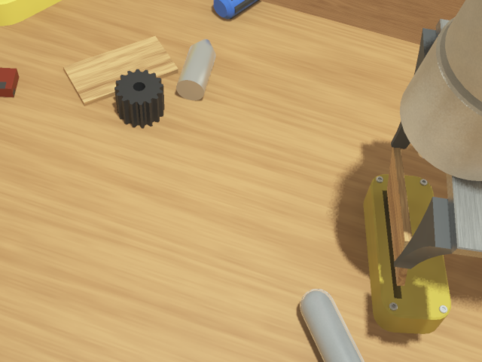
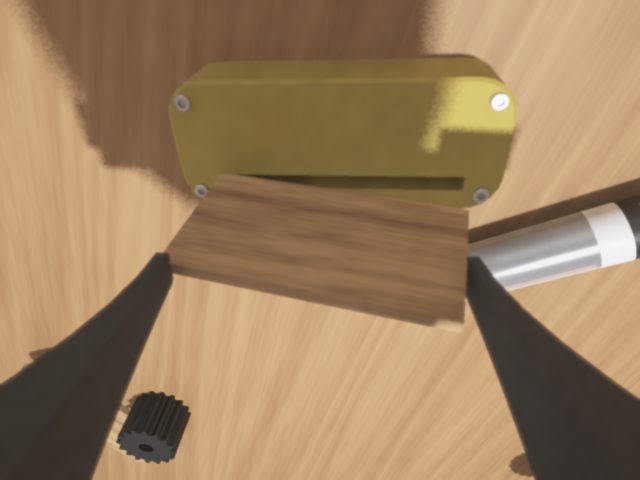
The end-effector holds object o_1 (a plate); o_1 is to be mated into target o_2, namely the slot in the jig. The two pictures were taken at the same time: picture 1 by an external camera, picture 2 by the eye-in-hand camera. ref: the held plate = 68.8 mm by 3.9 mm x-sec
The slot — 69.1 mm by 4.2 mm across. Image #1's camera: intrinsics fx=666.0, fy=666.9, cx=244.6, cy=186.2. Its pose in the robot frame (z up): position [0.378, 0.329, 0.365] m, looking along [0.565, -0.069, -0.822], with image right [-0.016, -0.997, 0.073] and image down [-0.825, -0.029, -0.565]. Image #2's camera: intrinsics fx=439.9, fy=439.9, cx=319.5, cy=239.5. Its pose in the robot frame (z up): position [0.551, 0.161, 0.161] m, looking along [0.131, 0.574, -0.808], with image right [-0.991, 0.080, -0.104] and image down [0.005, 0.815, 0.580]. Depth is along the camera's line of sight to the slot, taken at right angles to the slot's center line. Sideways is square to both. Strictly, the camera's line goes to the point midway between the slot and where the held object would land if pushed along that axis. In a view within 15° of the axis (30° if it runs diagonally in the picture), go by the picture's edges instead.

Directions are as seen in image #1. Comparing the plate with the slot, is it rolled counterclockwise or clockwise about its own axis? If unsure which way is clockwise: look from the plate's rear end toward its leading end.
clockwise

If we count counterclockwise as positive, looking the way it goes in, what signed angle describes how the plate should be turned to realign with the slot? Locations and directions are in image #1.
3°

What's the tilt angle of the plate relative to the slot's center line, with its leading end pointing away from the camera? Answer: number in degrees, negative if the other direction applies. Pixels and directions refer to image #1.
-5

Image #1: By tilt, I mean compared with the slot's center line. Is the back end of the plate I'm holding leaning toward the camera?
No.

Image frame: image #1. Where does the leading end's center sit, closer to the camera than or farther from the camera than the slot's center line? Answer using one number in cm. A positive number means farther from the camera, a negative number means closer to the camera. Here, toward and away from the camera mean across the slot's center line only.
0.00

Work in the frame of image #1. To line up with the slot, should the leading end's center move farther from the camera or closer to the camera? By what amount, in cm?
0.00 cm
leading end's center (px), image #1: (395, 234)
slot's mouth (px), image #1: (391, 241)
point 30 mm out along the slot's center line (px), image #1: (406, 212)
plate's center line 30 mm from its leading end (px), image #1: (400, 197)
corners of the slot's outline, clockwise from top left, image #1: (382, 190), (389, 190), (402, 298), (394, 298)
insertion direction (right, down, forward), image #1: [-0.07, 0.56, 0.82]
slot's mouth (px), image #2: (340, 182)
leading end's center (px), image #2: (338, 195)
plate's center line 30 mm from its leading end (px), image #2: (307, 274)
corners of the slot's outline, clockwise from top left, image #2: (222, 174), (464, 177), (462, 190), (225, 186)
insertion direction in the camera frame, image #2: [0.10, -0.58, 0.81]
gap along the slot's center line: 0.75 cm
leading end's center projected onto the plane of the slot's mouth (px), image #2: (340, 182)
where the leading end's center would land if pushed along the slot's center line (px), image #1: (391, 241)
